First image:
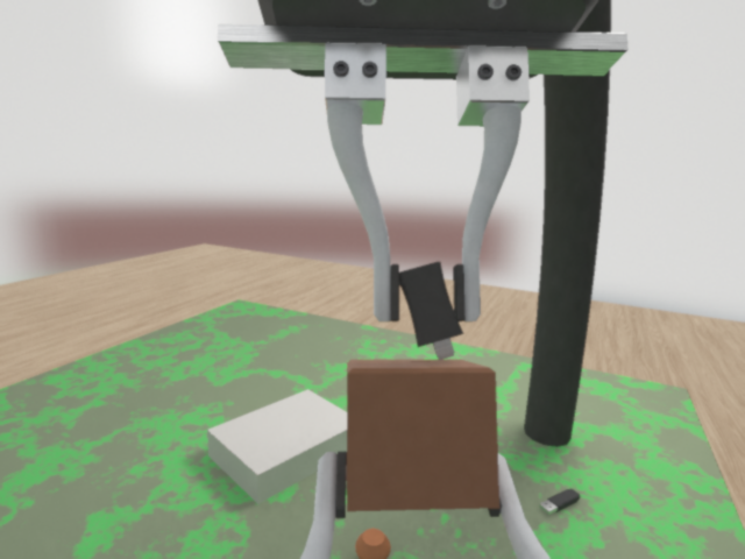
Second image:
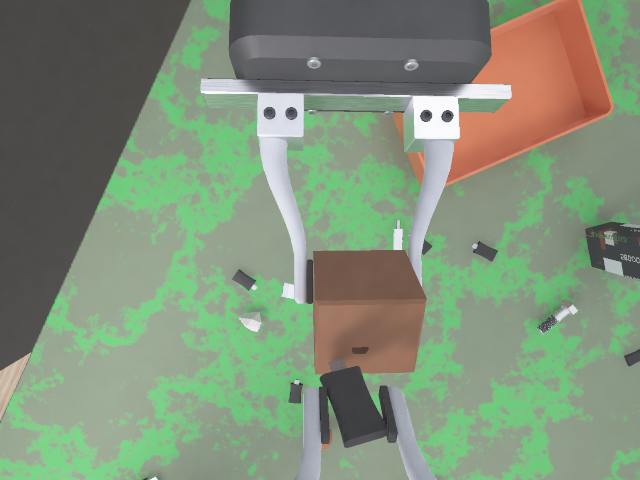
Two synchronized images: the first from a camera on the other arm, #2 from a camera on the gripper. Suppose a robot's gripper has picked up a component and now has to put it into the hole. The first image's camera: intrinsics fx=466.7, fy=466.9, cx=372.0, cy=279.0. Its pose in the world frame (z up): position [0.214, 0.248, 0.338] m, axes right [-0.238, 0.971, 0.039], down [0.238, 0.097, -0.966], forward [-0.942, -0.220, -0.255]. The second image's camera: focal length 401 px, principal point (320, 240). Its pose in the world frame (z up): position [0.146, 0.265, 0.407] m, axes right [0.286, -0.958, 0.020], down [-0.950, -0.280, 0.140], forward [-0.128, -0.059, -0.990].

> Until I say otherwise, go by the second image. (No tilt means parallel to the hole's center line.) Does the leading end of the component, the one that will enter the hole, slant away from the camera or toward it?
toward
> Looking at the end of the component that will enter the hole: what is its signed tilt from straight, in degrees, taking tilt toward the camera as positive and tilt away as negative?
9°
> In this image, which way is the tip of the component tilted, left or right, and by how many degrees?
Left, 14 degrees
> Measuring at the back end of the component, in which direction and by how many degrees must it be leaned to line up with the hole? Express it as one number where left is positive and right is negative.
+14°
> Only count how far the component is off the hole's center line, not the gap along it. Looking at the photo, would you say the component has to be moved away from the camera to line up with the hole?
No
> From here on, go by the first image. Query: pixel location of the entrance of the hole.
(419, 361)
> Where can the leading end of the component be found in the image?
(446, 358)
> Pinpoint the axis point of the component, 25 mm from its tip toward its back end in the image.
(419, 272)
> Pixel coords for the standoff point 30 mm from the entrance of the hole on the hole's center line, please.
(418, 249)
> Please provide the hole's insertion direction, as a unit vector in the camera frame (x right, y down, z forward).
[0.00, 0.99, -0.10]
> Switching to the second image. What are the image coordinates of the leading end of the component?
(334, 361)
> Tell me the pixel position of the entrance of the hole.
(359, 350)
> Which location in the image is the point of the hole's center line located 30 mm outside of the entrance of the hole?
(374, 436)
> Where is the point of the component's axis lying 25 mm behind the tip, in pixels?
(365, 433)
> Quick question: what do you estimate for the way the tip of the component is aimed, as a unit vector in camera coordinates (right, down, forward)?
[-0.30, -0.56, 0.77]
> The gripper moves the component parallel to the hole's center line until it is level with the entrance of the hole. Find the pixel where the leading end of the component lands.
(334, 359)
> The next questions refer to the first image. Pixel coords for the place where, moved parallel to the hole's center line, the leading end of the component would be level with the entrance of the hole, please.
(446, 360)
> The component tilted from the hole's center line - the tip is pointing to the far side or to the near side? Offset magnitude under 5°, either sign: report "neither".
neither
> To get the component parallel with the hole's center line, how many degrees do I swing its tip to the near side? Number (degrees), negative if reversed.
-4
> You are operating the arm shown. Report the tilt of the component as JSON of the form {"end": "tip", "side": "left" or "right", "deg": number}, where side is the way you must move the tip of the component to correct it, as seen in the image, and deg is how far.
{"end": "tip", "side": "left", "deg": 16}
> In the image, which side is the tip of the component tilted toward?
Right
